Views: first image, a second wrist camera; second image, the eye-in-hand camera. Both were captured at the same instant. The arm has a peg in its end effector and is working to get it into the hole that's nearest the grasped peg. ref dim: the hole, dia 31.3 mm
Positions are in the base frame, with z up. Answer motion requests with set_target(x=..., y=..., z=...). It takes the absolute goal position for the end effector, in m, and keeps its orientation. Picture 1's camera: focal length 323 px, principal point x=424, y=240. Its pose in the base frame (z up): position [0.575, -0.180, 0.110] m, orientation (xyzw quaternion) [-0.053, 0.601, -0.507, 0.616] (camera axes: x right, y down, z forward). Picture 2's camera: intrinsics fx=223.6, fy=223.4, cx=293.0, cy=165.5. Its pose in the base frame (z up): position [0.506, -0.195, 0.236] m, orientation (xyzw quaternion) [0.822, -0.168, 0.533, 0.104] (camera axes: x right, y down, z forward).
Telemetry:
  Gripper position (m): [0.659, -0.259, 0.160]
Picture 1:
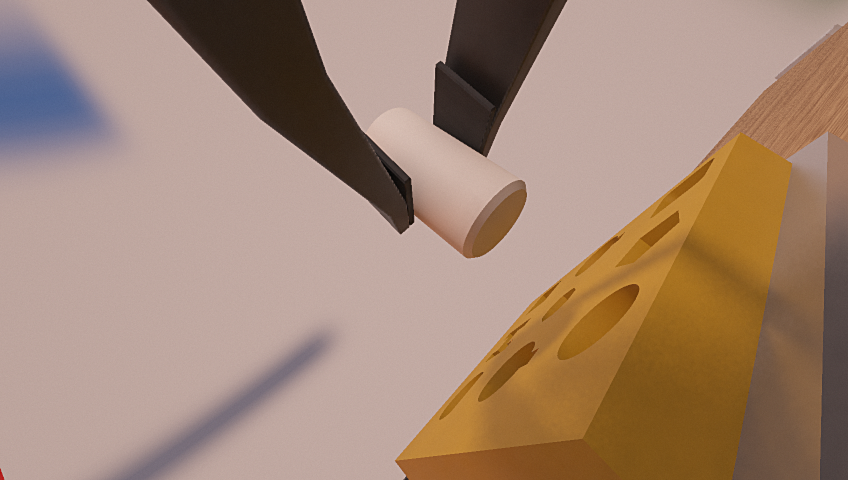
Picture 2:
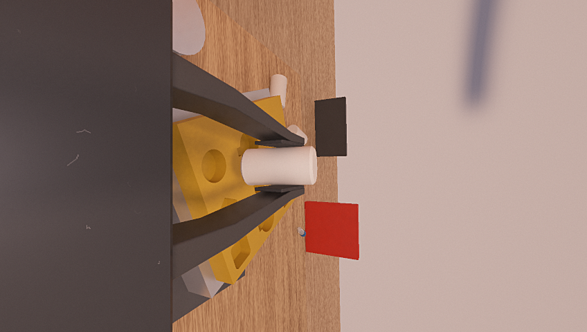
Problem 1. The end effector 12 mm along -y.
set_target(x=0.659, y=-0.271, z=0.160)

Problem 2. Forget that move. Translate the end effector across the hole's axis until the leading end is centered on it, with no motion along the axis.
set_target(x=0.663, y=-0.260, z=0.160)
